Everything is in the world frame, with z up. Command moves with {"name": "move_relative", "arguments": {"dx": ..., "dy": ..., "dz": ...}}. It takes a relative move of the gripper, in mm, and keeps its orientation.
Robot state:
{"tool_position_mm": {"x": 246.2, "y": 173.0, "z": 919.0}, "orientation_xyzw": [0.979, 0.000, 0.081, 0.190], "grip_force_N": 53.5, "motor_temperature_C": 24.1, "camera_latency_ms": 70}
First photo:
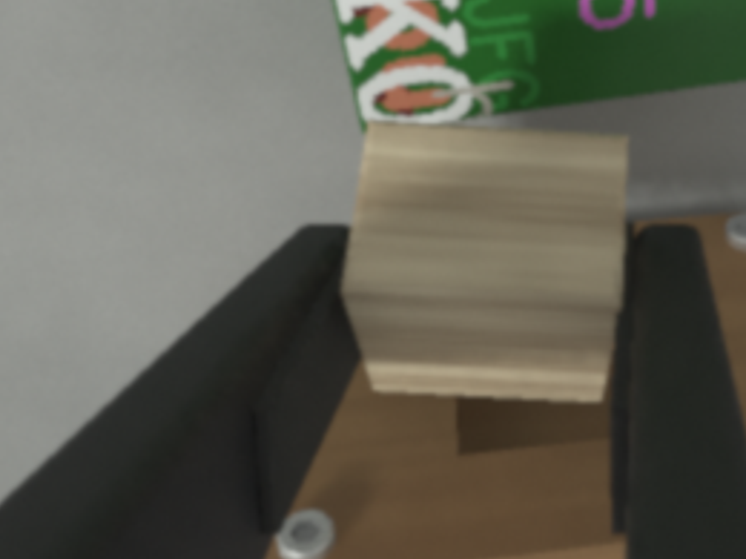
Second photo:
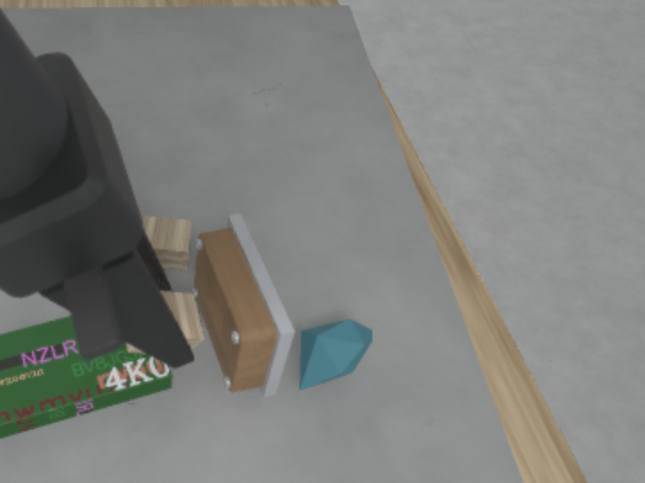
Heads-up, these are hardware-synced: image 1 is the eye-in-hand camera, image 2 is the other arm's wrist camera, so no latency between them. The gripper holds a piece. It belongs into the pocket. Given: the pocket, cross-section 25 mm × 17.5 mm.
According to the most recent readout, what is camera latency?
70 ms
